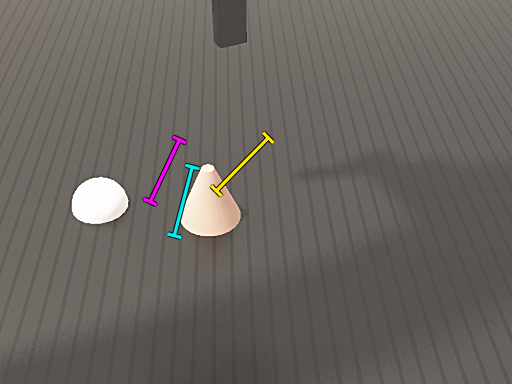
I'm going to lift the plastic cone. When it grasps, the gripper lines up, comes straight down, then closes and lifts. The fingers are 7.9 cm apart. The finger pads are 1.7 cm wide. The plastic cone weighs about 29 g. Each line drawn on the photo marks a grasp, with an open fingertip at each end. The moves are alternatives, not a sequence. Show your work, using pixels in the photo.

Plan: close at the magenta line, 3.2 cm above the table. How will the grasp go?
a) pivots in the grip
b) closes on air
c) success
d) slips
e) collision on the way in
Open fingertips: (150, 201) and (179, 139)
Way in: clear.
Between the pads: nothing. They close 1.8 cm to the side of it.
Answer: b

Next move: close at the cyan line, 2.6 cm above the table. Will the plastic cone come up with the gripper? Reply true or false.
Open fingertips: (174, 235) and (192, 167)
Way in: clear.
The fingers overlap it by 1.0 cm from their tips.
They only catch its edge, so the first finger pushes it aside.
Answer: false
